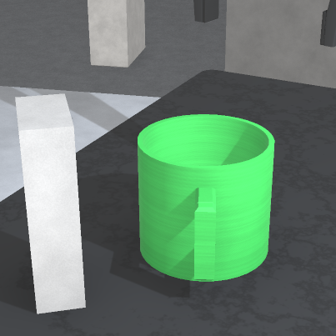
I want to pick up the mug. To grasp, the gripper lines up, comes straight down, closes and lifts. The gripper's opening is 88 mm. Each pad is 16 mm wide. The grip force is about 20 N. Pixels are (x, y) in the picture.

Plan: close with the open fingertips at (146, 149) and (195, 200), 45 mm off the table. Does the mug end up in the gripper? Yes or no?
Yes
